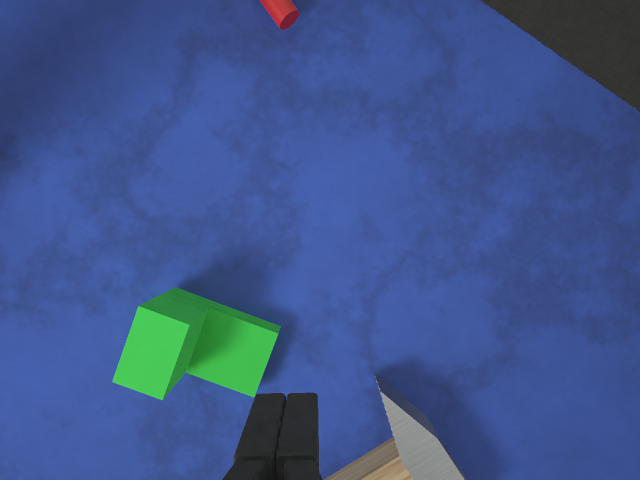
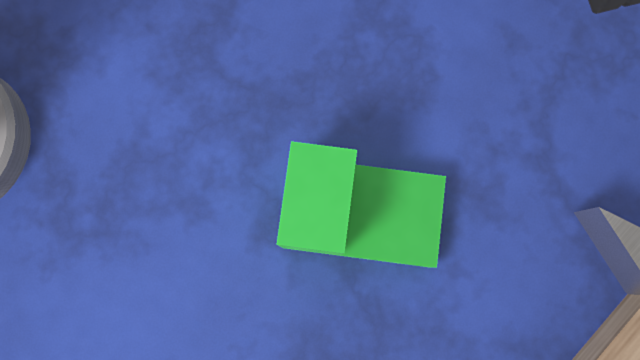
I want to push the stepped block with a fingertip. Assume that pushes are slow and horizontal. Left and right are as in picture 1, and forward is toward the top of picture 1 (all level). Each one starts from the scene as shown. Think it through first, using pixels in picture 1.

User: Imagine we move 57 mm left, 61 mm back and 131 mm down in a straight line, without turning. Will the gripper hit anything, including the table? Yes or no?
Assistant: Path of the gripper's tip: [287, 422] to [217, 395]
Height above the table: 169 mm to 38 mm
Nothing is in the way.
Answer: No

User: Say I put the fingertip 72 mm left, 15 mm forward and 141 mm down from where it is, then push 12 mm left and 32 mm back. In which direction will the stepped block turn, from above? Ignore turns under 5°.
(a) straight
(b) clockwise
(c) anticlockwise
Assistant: Center of mass: [191, 341]
Path: [195, 276] to [177, 325]
Looking along the push, its line passes 11 mm right of the center of mass.
Pushing on the right turns it counterclockwise.
Answer: c

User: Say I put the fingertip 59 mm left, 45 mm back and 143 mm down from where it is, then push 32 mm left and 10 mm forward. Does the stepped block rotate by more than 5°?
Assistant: Center of mass: [191, 341]
Path: [218, 363] to [169, 348]
Looking along the push, its line passes 7 mm left of the center of mass.
Pushing on the left turns it clockwise.
Answer: Yes

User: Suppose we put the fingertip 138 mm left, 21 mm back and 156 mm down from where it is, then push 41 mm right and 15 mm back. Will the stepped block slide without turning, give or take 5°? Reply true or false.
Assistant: Center of mass: [191, 341]
Path: [110, 322] to [169, 344]
Looking along the push, its line passes 11 mm right of the center of mass.
Pushing on the right turns it counterclockwise.
Answer: false

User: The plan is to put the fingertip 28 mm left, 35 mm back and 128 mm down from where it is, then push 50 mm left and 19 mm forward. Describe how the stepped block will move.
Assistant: Center of mass: [191, 341]
Path: [260, 358] to [180, 328]
Looking along the push, its line passes 15 mm right of the center of mass.
Pushing on the right turns it counterclockwise.
Answer: It slides, and turns counterclockwise by about 20° (seen from above).
